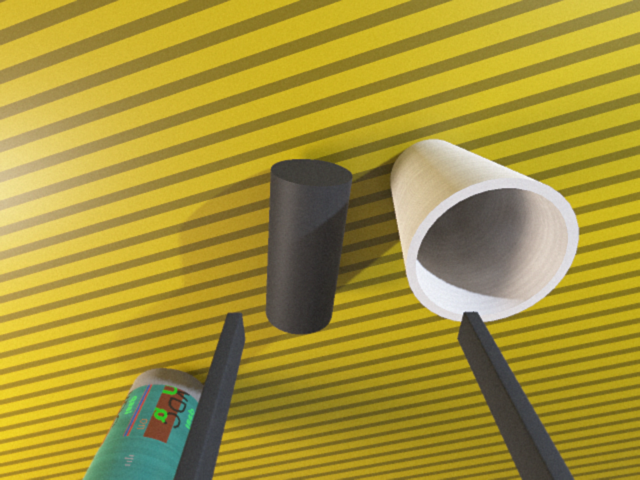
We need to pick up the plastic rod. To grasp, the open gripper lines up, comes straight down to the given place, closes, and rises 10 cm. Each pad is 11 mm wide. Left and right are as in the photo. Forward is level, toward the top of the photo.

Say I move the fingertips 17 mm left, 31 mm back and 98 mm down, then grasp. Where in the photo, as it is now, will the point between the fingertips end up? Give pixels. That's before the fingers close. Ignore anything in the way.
[306, 249]

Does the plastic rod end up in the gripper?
Yes.

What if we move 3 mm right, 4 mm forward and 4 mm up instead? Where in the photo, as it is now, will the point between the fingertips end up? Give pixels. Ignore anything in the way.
[365, 322]

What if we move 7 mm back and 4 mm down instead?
[349, 332]
